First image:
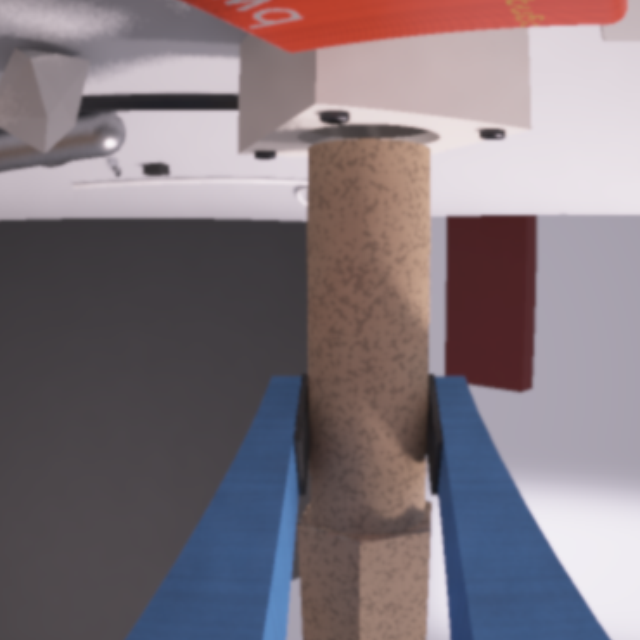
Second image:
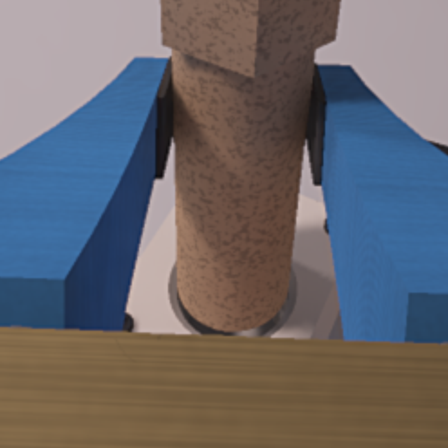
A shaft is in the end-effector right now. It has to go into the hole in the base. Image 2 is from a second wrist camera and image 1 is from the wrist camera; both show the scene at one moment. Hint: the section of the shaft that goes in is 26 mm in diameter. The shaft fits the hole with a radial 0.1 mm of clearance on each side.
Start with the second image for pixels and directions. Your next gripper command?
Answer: It's lined up and straight, so slide it straight in.
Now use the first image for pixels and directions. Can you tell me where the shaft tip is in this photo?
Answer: [369, 149]
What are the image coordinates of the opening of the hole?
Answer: [369, 137]
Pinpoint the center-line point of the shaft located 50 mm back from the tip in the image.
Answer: [368, 381]
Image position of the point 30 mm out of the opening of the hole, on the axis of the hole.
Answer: [368, 276]
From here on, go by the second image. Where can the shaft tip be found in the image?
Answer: [233, 278]
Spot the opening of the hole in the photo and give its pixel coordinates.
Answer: [232, 285]
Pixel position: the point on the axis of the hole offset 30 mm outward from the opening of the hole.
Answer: [236, 203]
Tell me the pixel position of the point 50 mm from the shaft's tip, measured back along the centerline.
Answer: [239, 131]
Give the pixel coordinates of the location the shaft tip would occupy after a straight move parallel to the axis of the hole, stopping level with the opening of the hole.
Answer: [232, 285]
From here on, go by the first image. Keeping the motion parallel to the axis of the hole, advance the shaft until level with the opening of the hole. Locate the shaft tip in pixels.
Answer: [369, 137]
